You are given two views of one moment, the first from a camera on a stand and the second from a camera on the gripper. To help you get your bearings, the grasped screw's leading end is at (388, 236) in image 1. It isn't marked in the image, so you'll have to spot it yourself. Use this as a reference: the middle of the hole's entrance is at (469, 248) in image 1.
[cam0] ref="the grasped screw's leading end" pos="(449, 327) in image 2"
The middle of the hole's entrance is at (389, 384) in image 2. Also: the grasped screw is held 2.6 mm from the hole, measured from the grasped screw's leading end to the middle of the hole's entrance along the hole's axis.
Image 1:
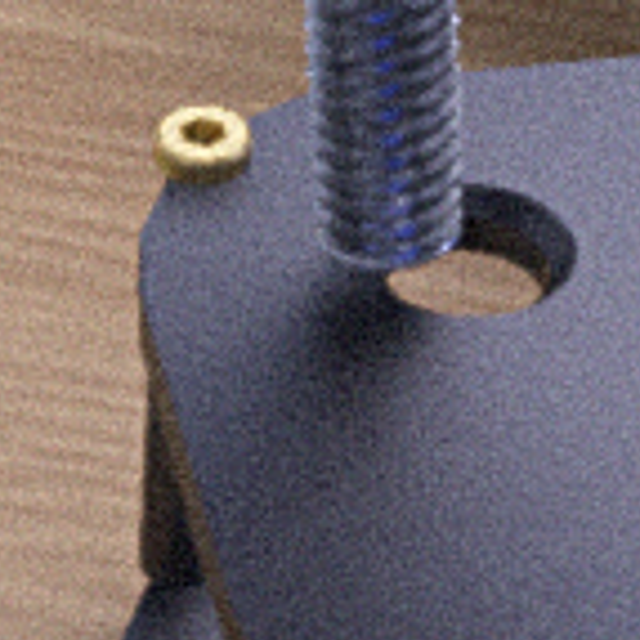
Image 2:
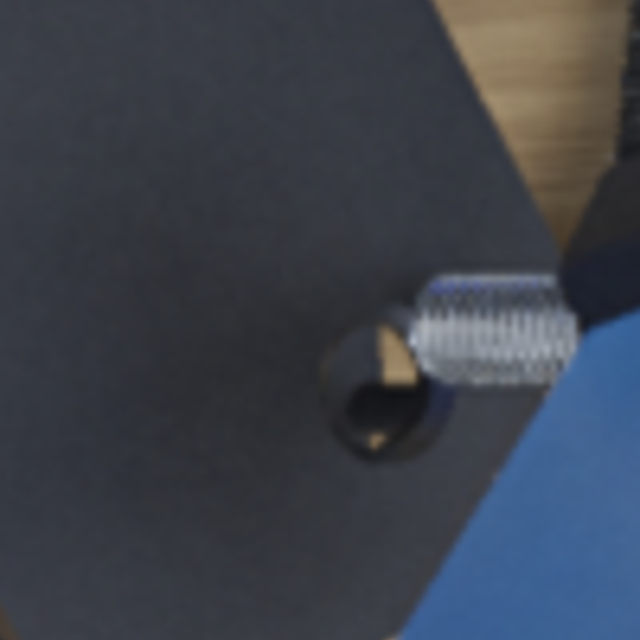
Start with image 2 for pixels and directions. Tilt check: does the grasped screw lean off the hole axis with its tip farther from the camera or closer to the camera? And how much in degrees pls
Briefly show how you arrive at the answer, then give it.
If it were straight, the grasped screw would be seen about 32° from end-on
It's seen about 40° from end-on
Its back end leans 40 - 32 = 8° farther from the camera, so its tip points closer to the camera
Final answer: 8° closer

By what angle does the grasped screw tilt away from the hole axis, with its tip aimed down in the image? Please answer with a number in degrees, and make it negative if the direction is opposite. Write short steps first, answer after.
Tip at (449, 327)
10 mm back along its center line: (540, 330)
If it were straight, that would be at (526, 322)
The difference has a component of 8.8 px down in the image
At about 14.14 px/mm, that's 8.8 / 14.14 = 0.6 mm
Its back end leans asin(0.6 / 10) = 3° that way, so its tip points up in the image
Final answer: -3

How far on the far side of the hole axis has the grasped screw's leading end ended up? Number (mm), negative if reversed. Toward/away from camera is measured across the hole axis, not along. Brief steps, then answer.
Image 2: tip at (449, 327), hole at (389, 384)
Image 1: tip at (388, 236), hole at (469, 248)
Let g be the gap along the axis, d the offset away from image 2's camera, and s the offset downward in image 2
s ≈ -4.0 mm
In image 2 it looks 4.3 mm out along the axis: 0.52 g + 0.86 d + 0.02 s = 4.3
In image 1 it looks 0.3 mm out along the axis: 0.8 g + 0.14 d + 0.59 s = 0.3
Solving: g = 2.7 mm, d = 3.4 mm
Final answer: +3.4
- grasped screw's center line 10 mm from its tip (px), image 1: (382, 69)
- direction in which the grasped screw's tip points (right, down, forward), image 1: [0.11, 0.74, 0.66]
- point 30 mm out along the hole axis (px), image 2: (634, 375)
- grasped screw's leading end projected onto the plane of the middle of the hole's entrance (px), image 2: (430, 328)
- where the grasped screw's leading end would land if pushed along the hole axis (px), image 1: (384, 275)

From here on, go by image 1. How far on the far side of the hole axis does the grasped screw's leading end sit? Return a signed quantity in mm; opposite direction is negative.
-3.0

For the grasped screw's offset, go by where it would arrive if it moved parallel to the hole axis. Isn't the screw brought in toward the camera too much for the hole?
Yes
